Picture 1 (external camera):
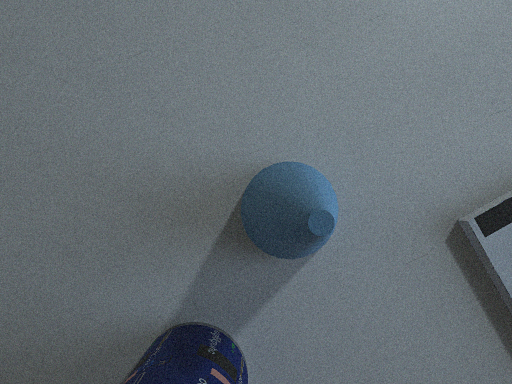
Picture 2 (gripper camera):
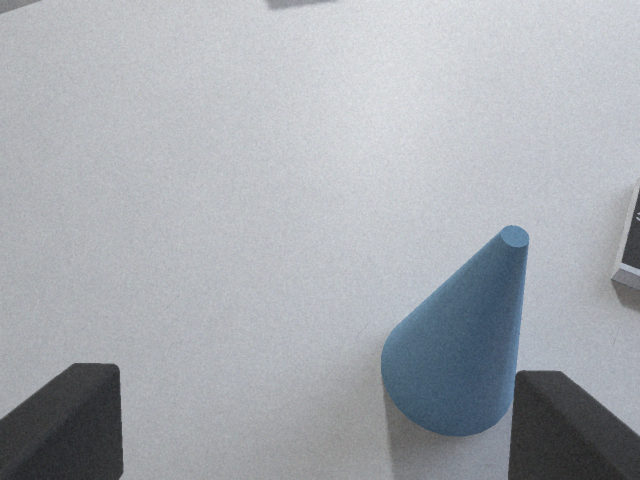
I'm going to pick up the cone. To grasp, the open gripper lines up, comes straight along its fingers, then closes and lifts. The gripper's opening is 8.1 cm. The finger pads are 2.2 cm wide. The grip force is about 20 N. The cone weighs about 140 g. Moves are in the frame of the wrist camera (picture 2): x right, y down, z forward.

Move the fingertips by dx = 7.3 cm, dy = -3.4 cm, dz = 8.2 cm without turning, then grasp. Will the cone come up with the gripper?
Yes
